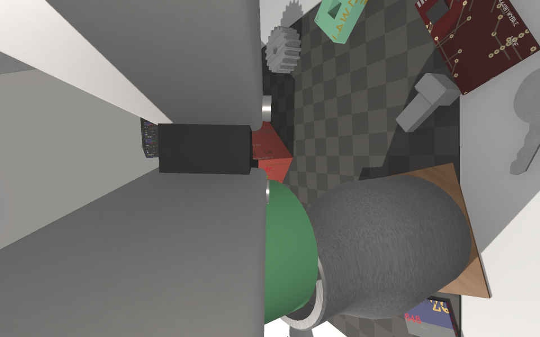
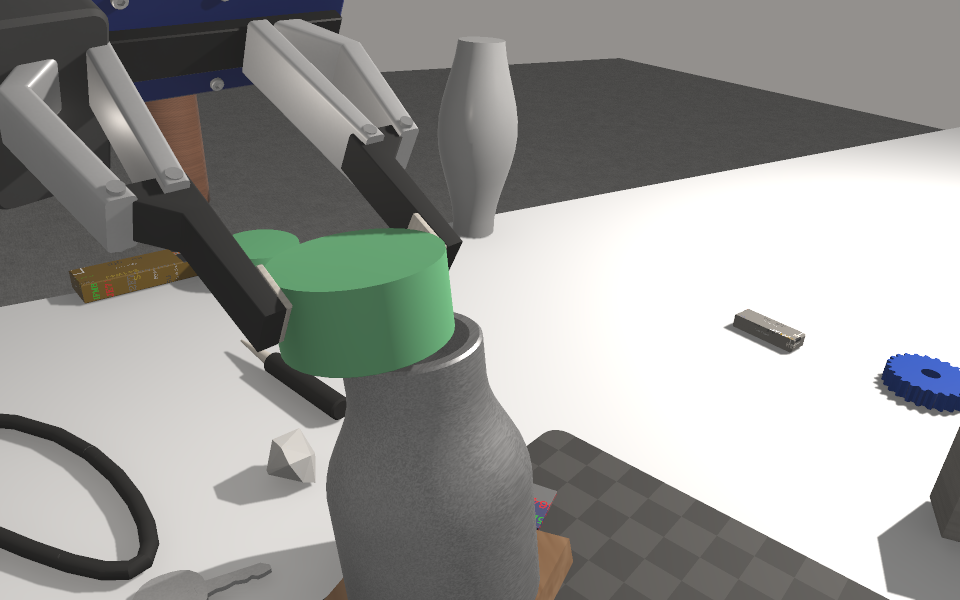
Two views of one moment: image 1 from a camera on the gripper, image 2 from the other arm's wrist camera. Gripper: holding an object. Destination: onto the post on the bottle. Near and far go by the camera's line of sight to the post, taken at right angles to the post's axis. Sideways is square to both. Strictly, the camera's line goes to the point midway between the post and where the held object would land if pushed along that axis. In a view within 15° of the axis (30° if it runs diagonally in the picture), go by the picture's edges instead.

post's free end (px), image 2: (410, 338)
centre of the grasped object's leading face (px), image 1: (271, 242)
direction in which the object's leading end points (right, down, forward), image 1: [0.81, -0.06, 0.58]

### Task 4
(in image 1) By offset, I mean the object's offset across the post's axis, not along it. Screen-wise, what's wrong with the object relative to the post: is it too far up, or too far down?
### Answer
It's too far up on the screen.

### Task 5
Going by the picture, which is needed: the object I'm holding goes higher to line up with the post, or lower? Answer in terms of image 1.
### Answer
lower

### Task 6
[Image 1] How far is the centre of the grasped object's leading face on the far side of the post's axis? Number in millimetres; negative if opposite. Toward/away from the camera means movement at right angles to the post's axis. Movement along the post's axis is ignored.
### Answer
-7.5

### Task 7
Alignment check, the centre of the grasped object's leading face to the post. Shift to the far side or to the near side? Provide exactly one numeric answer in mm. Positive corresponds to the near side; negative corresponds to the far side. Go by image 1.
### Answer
-7.5
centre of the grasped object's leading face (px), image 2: (368, 335)
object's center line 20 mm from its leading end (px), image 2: (358, 271)
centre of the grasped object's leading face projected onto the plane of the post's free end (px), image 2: (372, 356)
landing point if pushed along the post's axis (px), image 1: (285, 239)
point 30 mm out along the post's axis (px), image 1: (218, 296)
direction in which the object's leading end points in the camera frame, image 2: [0.09, 0.92, 0.39]
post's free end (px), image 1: (284, 273)
